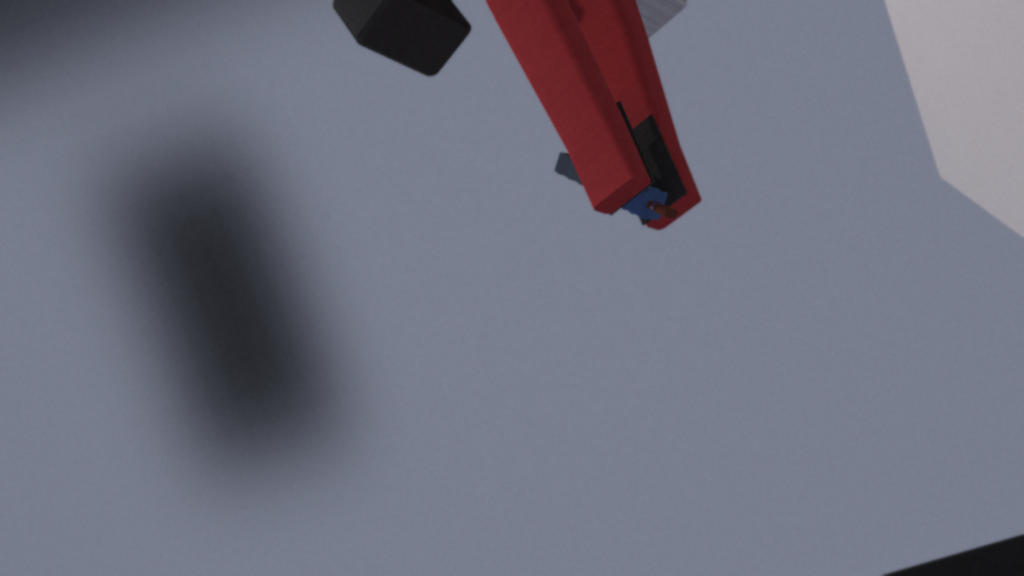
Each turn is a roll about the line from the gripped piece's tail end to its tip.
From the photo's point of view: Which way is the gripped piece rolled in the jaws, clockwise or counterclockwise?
counterclockwise
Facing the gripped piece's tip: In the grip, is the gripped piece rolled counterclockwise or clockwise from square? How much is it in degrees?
8° counterclockwise
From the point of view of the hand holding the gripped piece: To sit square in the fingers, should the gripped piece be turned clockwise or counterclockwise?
counterclockwise
